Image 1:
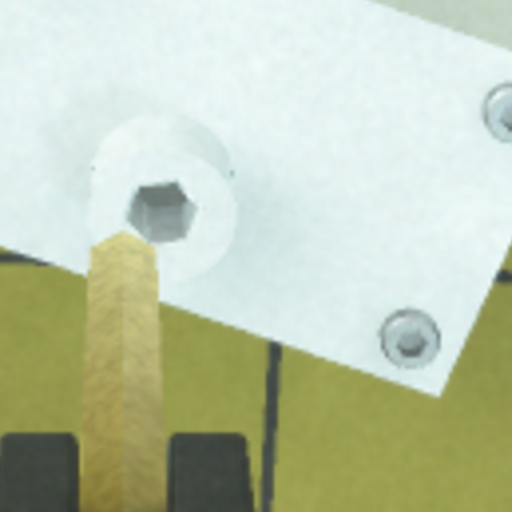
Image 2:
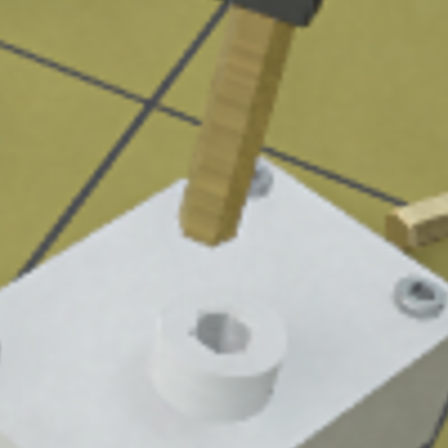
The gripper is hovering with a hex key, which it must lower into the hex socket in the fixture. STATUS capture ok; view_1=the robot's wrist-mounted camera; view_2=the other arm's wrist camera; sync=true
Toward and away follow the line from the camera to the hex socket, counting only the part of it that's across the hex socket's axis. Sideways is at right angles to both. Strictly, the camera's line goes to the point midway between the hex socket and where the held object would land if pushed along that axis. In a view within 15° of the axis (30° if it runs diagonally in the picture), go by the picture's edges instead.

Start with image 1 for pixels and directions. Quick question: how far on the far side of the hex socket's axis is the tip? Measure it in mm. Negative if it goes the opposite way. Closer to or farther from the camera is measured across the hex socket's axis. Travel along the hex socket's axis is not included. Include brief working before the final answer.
Image 1: tip at [123, 263], hex socket at [162, 216]
Image 2: tip at [205, 229], hex socket at [223, 330]
Let g be the gap along the axis, d the offset away from image 1's camera, and s the offset to the right in image 1
s ≈ -3.4 mm
In image 1 it looks 3.9 mm out along the axis: 0.46 g + 0.89 d + 0.02 s = 3.9
In image 2 it looks 9.8 mm out along the axis: 0.71 g - 0.13 d + 0.69 s = 9.8
Solving: g = 16.4 mm, d = -4.0 mm
Final answer: -4.0
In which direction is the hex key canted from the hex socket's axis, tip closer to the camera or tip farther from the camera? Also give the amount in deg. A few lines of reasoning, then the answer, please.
Tip at [123, 263]
30 mm back along its center line: [123, 484]
If it were straight, that would be at [111, 485]
The difference has a component of 1.5 px closer to the camera
At about 12.9 px/mm, that's 1.5 / 12.9 = 0.1 mm
Its back end leans asin(0.1 / 30) = 0° that way
Final answer: 0 deg
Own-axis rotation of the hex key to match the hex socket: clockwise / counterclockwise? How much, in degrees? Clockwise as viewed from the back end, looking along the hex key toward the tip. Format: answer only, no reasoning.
20 deg clockwise
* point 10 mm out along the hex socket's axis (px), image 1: [161, 270]
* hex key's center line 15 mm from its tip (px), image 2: [234, 124]
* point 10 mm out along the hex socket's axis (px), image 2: [241, 268]
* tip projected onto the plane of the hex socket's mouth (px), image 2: [178, 333]
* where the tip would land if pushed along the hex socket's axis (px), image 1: [127, 175]
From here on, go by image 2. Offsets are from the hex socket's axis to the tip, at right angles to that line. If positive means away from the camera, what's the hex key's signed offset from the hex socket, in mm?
-2.5 mm
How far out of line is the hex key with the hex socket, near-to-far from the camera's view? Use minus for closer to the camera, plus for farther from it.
-2.5 mm
